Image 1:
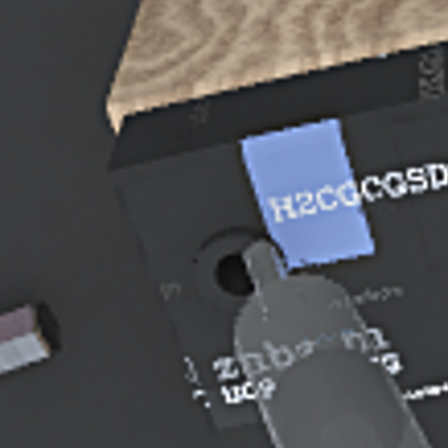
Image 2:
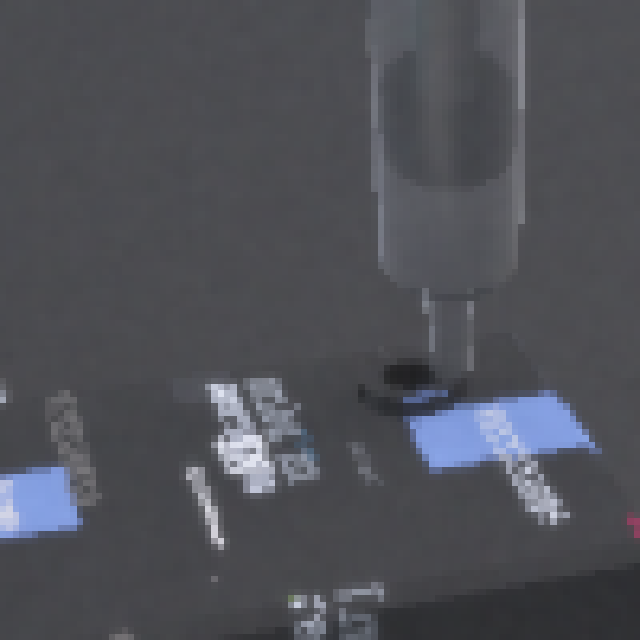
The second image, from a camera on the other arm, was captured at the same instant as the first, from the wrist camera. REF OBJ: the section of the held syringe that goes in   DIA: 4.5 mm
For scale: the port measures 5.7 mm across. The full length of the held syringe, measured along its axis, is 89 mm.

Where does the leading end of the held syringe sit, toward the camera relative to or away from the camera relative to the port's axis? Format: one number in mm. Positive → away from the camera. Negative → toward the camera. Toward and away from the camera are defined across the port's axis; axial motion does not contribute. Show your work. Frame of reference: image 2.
Image 2: tip at (450, 367), port at (410, 375)
Image 1: tip at (261, 255), port at (240, 274)
Let g be the gap along the axis, d the offset away from image 2's camera, and s the offset to the right in image 2
s ≈ 3.8 mm
In image 2 it looks 0.6 mm out along the axis: 0.88 g + 0.47 d - 0.01 s = 0.6
In image 1 it looks 2.0 mm across the axis (right is positive): -0.99 d - 0.16 s = 2.0
Solving: g = 2.1 mm, d = -2.6 mm
Final answer: -2.6
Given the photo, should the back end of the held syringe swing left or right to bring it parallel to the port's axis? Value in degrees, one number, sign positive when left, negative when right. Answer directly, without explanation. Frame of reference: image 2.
+1
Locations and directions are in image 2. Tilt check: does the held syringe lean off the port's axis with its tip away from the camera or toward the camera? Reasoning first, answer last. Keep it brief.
If it were straight, the held syringe would be seen about 62° from end-on
It's seen about 45° from end-on
Its back end leans 62 - 45 = 17° toward the camera, so its tip points away from the camera
Final answer: away
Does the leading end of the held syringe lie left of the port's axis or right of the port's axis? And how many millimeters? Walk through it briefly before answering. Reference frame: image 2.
Tip at (450, 367), port at (410, 375)
Gap along the axis ≈ 2.1 mm
Pushed straight in, it lands at (451, 386)
Its miss has a component of 40.0 px right
Scale that way ≈ 10.41 px/mm
Offset = 40.0 / 10.41 = 3.8 mm
Final answer: 3.8 mm right
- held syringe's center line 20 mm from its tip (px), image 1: (310, 360)
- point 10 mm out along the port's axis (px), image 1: (233, 327)
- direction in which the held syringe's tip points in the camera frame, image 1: [-0.31, -0.58, 0.75]
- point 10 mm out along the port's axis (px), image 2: (405, 280)
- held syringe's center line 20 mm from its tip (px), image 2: (448, 203)
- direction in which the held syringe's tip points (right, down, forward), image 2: [-0.07, 0.60, 0.79]
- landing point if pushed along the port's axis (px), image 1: (262, 245)
